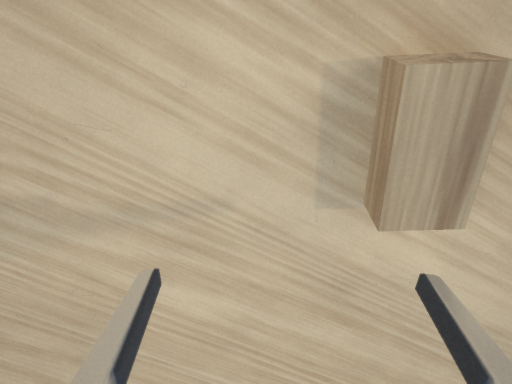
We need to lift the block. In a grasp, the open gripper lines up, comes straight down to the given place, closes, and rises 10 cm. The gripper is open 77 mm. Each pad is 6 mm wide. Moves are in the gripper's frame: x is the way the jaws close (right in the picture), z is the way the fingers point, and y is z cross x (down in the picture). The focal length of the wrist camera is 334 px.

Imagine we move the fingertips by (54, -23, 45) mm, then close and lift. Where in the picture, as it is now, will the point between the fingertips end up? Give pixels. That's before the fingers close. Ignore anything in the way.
(424, 152)

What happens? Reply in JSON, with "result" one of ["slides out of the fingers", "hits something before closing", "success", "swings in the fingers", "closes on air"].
{"result": "success"}

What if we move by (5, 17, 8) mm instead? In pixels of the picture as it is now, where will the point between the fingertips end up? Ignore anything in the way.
(298, 298)

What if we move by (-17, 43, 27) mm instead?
(239, 307)

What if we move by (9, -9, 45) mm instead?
(304, 184)

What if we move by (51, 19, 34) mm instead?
(402, 256)

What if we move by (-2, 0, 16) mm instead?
(278, 244)

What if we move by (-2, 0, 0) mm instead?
(282, 278)

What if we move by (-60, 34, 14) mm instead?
(126, 316)
